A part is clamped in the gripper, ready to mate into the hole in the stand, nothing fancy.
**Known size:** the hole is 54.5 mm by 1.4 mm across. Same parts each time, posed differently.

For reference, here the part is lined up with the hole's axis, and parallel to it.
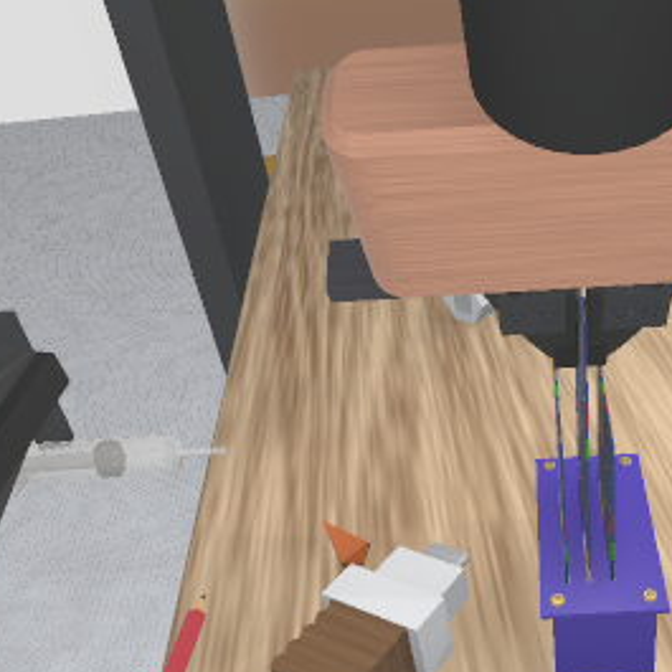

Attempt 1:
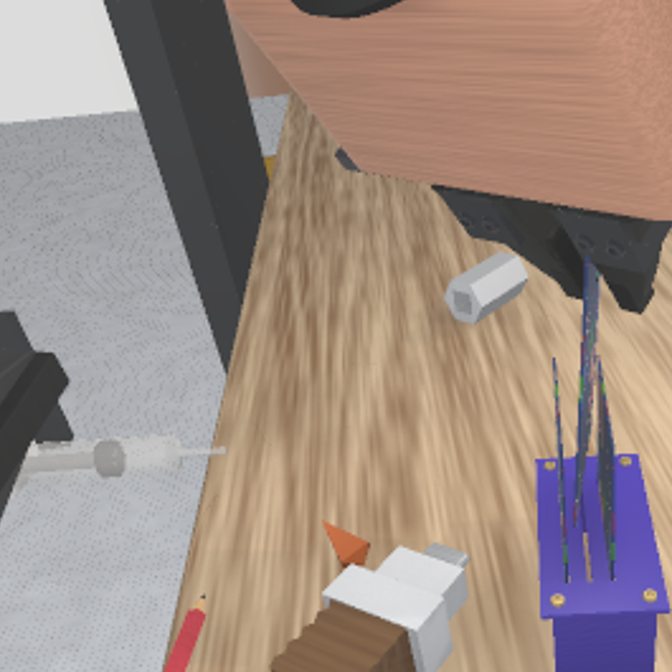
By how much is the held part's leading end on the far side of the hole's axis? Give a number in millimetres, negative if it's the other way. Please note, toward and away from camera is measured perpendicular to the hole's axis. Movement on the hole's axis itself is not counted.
-9
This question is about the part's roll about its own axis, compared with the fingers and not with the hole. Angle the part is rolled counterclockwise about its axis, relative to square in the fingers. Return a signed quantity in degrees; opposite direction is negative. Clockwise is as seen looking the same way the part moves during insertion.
32
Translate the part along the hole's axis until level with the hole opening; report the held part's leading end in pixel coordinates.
[584, 543]

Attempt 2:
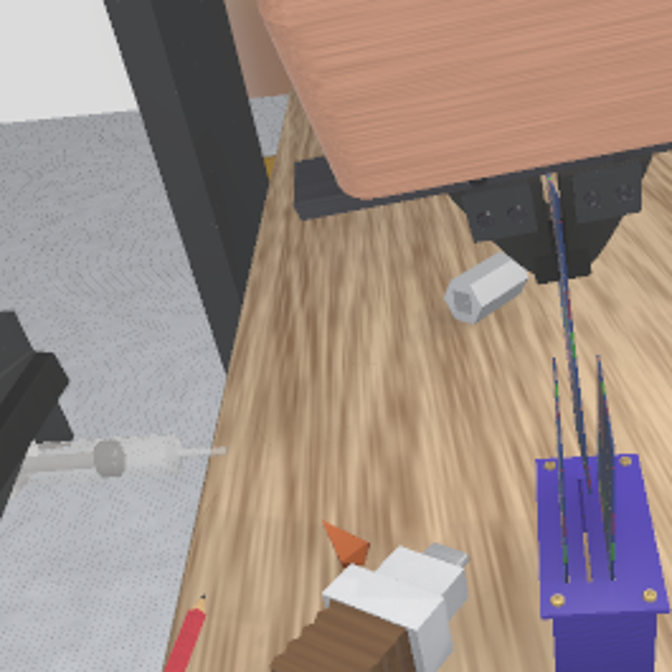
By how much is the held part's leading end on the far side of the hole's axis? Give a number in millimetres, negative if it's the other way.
3
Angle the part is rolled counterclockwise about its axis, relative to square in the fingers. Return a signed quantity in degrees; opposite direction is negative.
1
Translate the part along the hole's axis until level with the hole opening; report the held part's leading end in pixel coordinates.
[584, 521]

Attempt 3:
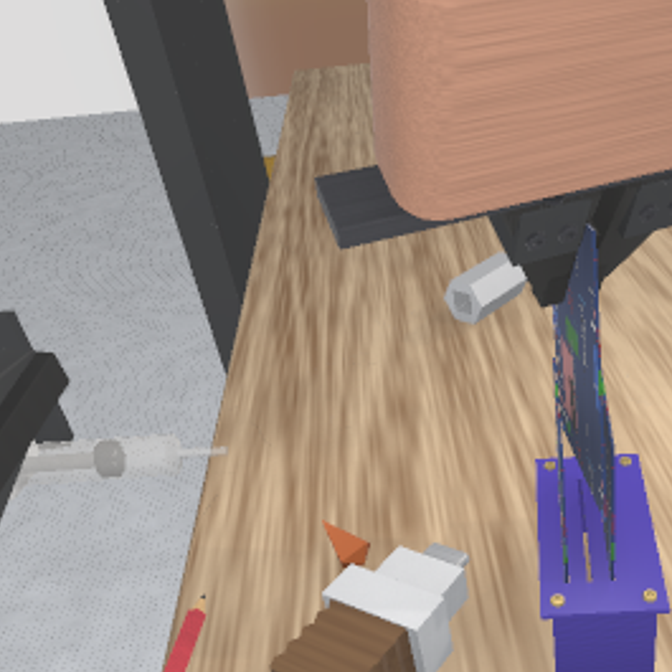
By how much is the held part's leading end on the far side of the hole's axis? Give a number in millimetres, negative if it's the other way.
-7
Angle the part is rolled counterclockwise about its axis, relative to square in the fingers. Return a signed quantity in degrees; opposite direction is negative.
-12
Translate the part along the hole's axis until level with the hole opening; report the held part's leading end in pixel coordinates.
[584, 539]

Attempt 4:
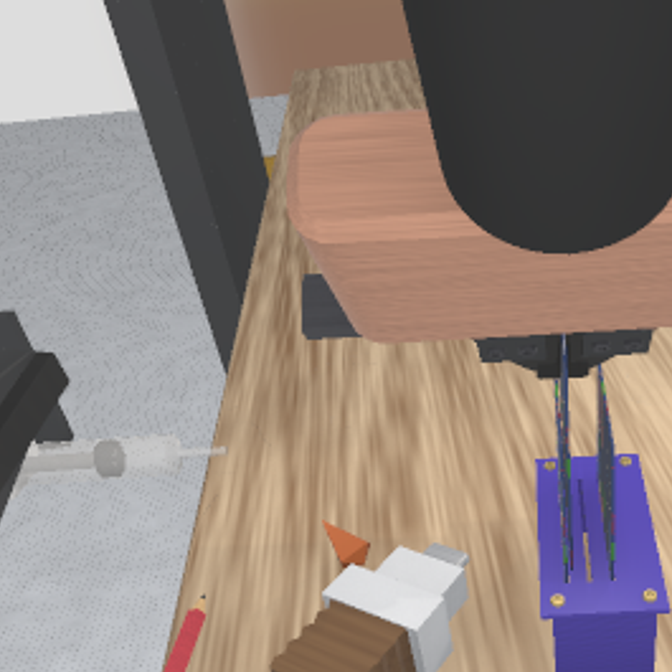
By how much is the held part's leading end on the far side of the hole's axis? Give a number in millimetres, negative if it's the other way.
5
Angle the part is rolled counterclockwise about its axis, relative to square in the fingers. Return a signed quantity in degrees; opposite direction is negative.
0
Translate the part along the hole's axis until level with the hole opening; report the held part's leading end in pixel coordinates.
[567, 517]

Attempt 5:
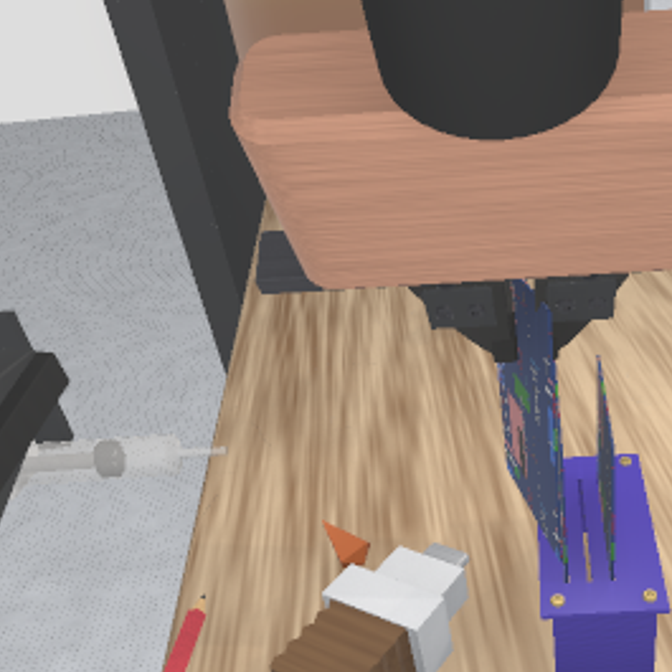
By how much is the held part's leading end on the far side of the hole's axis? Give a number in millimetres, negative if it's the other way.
-1
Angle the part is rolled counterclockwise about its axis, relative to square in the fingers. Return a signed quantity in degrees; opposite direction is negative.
18
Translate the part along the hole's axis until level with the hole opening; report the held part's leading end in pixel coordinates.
[534, 530]

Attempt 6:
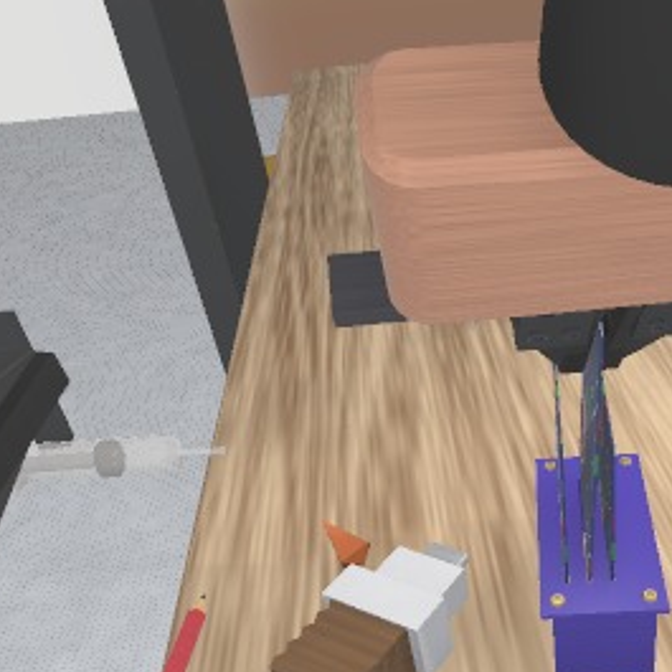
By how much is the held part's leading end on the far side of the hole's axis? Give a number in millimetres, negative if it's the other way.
-10
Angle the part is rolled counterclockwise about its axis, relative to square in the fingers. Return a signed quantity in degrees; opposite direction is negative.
-9
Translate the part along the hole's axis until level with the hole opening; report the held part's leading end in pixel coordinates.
[585, 545]

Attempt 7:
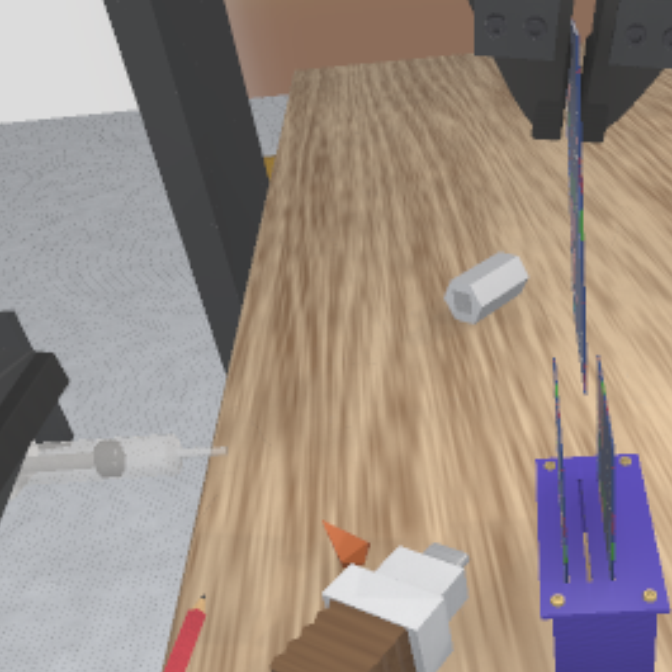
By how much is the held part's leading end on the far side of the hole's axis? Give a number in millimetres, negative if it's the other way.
0
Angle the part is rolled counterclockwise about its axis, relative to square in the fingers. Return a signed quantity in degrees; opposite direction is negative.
0
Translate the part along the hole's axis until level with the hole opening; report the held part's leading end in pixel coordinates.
[584, 526]
